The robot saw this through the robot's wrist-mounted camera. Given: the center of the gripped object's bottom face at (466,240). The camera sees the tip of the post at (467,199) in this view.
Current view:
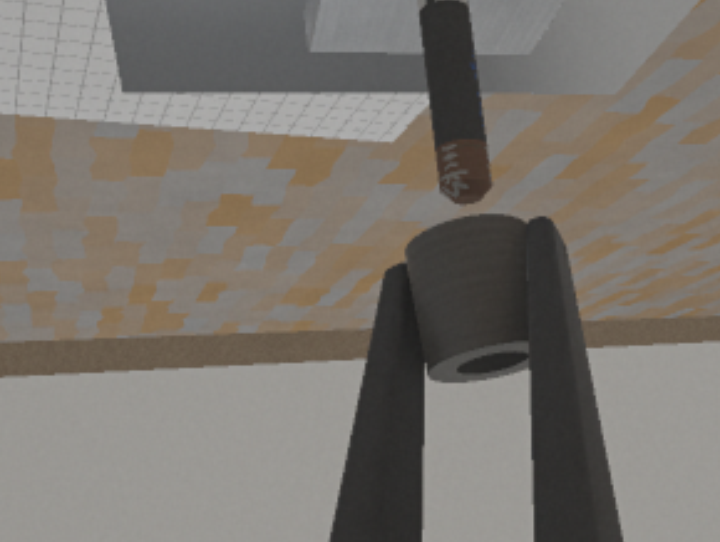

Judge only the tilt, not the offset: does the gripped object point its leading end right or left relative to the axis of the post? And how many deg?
Left, 5°

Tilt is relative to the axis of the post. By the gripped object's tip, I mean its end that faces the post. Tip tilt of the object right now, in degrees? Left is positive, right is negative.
+5°

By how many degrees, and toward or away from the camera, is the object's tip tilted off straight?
5 degrees, away from the camera.

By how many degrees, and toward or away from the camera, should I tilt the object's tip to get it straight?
5 degrees, toward the camera.

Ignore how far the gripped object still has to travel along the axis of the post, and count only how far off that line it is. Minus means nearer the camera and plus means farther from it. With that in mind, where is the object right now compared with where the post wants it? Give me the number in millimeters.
-5 mm

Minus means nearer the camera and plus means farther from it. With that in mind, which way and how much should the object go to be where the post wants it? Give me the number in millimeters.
+5 mm
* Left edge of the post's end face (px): (453,201)
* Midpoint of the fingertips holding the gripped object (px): (474,255)
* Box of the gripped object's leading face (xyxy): [404, 212, 528, 265]
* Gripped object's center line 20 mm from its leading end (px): (492,360)
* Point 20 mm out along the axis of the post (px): (482,317)
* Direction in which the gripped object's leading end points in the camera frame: [-0.19, -0.93, 0.31]
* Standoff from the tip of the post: 8 mm
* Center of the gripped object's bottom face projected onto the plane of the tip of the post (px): (460,191)
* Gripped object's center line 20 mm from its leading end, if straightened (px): (482,364)
